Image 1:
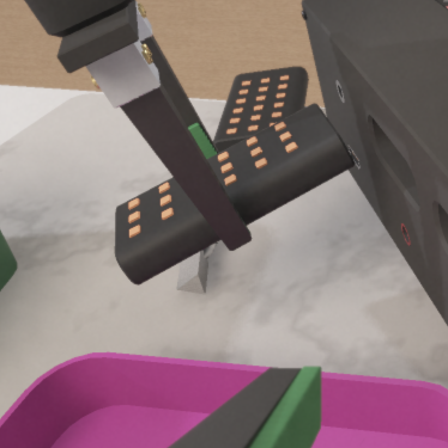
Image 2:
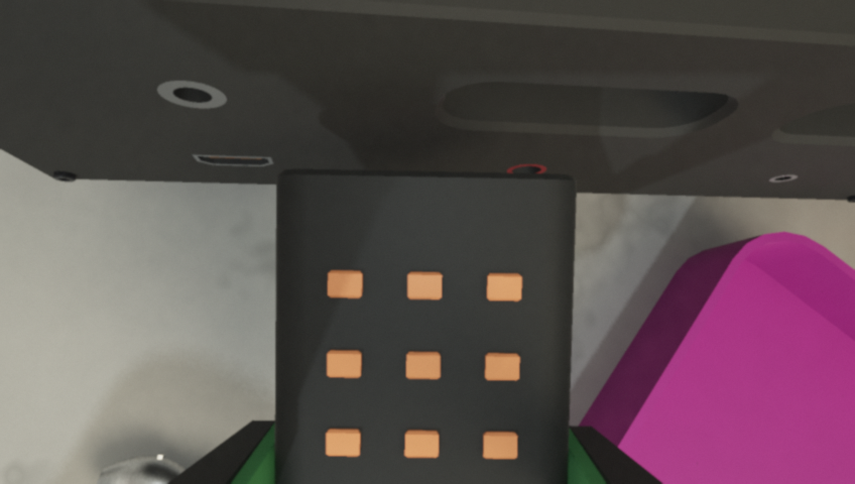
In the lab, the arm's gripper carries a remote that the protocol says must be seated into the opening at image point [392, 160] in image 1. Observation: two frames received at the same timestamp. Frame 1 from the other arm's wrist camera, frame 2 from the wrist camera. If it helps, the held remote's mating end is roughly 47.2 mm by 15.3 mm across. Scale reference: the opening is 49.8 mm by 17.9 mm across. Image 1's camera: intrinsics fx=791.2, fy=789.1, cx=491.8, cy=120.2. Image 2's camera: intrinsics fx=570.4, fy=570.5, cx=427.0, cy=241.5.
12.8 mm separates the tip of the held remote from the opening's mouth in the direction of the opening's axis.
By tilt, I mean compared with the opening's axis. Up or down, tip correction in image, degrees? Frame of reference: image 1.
Down 11.1°

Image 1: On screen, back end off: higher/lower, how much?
Lower, 11.1°

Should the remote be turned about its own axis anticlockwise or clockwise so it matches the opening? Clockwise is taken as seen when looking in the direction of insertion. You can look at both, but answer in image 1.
clockwise

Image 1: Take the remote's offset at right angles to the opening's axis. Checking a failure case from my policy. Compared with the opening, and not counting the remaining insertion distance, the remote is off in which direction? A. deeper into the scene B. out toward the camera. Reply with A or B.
A

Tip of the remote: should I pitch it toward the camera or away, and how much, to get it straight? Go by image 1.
Away, 6.6°

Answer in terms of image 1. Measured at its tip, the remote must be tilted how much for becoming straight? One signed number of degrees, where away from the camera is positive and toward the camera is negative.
+6.6°
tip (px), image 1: (335, 132)
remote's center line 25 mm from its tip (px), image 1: (276, 163)
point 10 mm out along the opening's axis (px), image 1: (366, 169)
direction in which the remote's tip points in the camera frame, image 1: [0.85, -0.48, 0.22]
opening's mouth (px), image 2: (584, 113)
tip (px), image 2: (426, 174)
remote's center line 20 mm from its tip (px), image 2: (424, 297)
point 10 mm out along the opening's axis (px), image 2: (587, 167)
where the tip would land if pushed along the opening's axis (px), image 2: (426, 99)
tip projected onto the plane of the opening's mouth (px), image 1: (366, 122)

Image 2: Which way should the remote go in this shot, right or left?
It should go right.

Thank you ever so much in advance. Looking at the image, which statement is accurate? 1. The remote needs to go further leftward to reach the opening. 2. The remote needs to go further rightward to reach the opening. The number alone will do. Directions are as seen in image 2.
2

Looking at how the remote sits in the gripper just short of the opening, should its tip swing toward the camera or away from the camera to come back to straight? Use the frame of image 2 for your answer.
Its tip should swing 12.5° away from the camera.

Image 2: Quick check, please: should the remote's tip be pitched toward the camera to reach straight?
No
